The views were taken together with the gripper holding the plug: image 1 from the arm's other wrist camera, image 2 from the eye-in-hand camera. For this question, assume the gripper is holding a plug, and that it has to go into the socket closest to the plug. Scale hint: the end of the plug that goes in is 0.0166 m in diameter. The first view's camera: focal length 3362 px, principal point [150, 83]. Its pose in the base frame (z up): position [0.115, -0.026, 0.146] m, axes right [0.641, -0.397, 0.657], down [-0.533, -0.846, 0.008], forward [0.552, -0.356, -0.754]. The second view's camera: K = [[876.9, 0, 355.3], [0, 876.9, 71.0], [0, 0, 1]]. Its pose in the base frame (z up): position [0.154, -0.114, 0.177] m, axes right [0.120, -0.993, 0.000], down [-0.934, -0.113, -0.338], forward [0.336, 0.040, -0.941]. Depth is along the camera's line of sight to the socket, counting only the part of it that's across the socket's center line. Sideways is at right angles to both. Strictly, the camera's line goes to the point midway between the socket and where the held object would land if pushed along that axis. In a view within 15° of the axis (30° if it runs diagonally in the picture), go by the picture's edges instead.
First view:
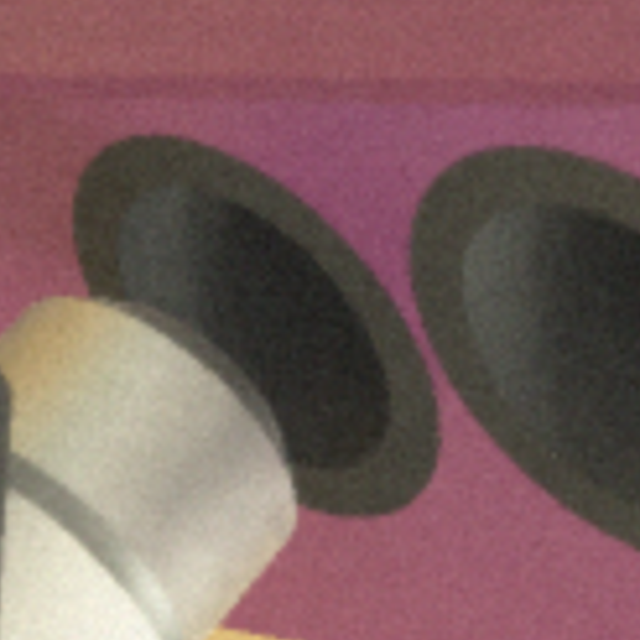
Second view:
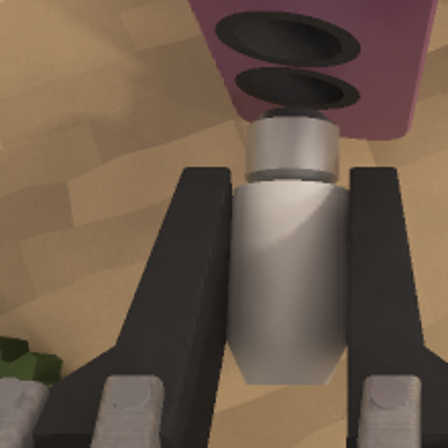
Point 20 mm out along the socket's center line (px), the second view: [282, 197]
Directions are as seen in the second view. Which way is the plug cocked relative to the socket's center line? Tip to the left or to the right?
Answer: Left
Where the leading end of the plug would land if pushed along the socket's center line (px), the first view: [250, 329]
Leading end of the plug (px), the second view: [293, 116]
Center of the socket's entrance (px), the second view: [297, 89]
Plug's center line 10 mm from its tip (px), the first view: [58, 536]
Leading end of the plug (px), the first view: [183, 392]
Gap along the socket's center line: 5.2 mm
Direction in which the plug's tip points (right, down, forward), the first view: [0.59, -0.63, 0.50]
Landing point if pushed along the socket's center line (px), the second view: [297, 89]
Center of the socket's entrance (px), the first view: [250, 330]
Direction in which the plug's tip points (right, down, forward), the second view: [0.00, -0.94, 0.33]
